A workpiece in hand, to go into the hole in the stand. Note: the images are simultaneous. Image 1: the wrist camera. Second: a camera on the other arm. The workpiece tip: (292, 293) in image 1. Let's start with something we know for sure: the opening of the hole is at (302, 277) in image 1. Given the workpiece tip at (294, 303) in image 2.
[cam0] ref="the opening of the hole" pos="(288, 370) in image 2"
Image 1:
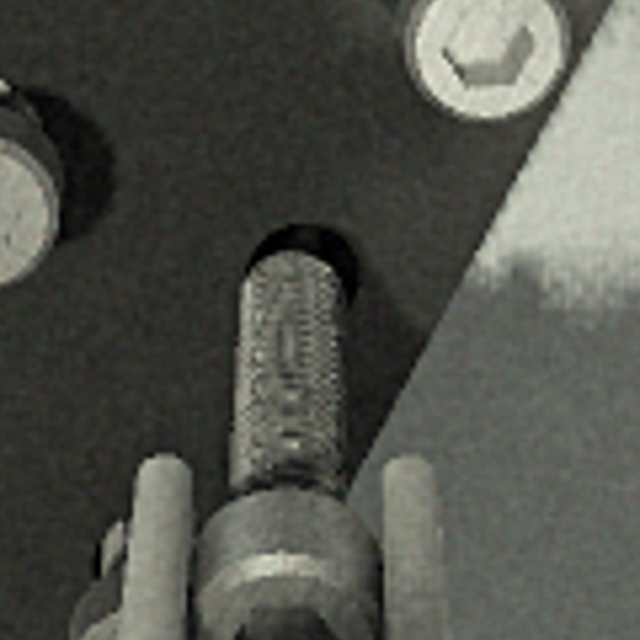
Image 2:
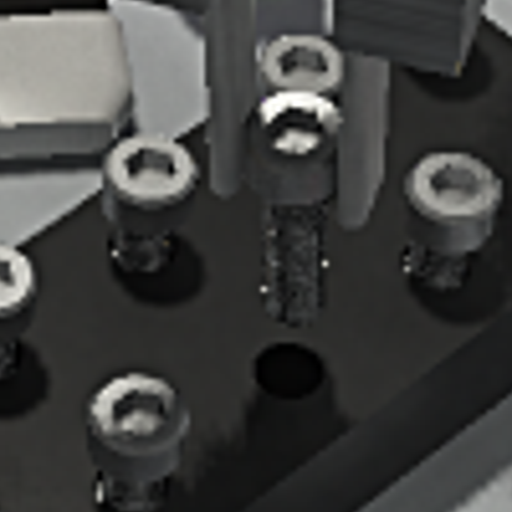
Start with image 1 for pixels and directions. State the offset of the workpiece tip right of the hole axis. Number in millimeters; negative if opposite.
-1.0
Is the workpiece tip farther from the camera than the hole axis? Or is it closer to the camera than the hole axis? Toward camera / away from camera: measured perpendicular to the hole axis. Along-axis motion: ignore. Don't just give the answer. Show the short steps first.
Image 1: tip at (292, 293), hole at (302, 277)
Image 2: tip at (294, 303), hole at (288, 370)
Let g be the gap along the axis, d the offset away from image 1's camera, and s the offset to the right in image 1
s ≈ -1.0 mm
In image 1 it looks 1.1 mm out along the axis: 0.43 g + 0.9 d + 0.01 s = 1.1
In image 2 it looks 8.7 mm out along the axis: 0.62 g - 0.79 d - 0.05 s = 8.7
Solving: g = 9.6 mm, d = -3.4 mm
Answer: Closer
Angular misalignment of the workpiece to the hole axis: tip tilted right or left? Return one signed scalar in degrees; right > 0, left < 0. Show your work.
Tip at (292, 293)
30 mm back along its center line: (286, 565)
If it were straight, that would be at (318, 508)
The difference has a component of 38.8 px left
At about 15.68 px/mm, that's 38.8 / 15.68 = 2.5 mm
Its back end leans asin(2.5 / 30) = 5° that way, so its tip points right
Answer: +5
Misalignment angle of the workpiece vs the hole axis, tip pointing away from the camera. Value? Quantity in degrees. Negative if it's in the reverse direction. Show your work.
If it were straight, the workpiece would be seen about 26° from end-on
It's seen about 34° from end-on
Its back end leans 34 - 26 = 8° farther from the camera, so its tip points closer to the camera
Answer: -8
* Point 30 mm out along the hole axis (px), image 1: (328, 473)
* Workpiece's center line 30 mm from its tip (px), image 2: (295, 165)
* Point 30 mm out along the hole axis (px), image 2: (314, 221)
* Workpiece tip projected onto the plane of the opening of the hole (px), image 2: (286, 349)
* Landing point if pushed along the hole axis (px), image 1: (286, 240)
